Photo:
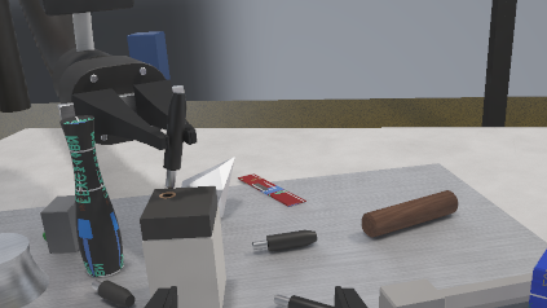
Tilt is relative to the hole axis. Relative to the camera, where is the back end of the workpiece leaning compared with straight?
Away from the camera
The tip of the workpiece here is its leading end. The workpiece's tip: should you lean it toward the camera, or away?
away
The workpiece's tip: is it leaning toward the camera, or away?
toward
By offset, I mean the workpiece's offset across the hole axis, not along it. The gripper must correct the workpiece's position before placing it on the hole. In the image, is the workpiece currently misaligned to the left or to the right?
To the right
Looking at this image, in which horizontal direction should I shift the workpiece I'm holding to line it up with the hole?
To the left.
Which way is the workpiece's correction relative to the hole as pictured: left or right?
Left
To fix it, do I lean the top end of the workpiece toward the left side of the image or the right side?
Left side
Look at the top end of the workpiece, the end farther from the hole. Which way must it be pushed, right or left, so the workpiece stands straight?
Left
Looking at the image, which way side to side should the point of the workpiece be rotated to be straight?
Right
